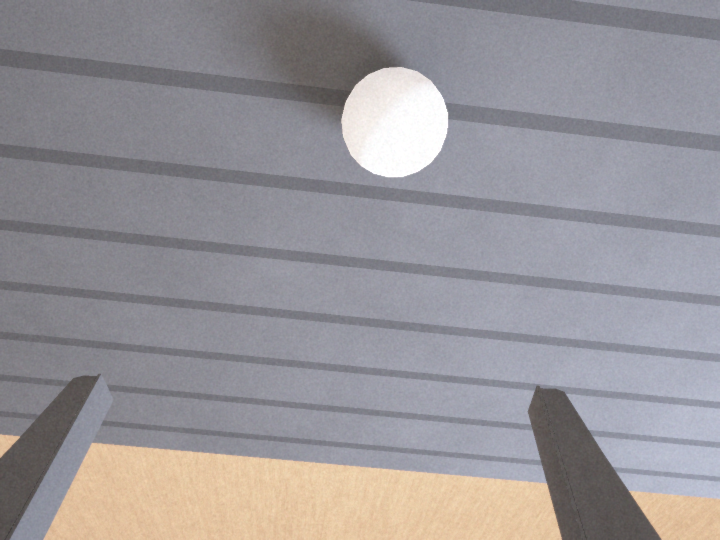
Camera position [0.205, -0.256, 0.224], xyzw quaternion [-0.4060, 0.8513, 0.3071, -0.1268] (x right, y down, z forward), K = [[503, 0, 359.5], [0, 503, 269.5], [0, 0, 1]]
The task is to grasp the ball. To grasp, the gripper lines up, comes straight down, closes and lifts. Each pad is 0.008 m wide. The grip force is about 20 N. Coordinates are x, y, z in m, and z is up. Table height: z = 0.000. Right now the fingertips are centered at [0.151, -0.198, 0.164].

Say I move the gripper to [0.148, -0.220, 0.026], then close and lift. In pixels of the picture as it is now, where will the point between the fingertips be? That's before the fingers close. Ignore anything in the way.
[399, 86]

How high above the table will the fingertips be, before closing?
0.026 m

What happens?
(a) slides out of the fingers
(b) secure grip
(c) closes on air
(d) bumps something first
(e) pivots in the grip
a

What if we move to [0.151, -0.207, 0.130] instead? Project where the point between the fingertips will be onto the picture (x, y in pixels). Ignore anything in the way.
[357, 262]

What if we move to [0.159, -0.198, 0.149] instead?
[298, 312]

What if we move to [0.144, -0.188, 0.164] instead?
[305, 429]

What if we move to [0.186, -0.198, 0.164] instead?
[167, 281]

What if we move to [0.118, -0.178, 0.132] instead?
[352, 385]

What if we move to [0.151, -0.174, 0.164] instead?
[231, 437]

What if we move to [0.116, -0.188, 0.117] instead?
[387, 337]

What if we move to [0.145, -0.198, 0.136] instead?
[347, 310]
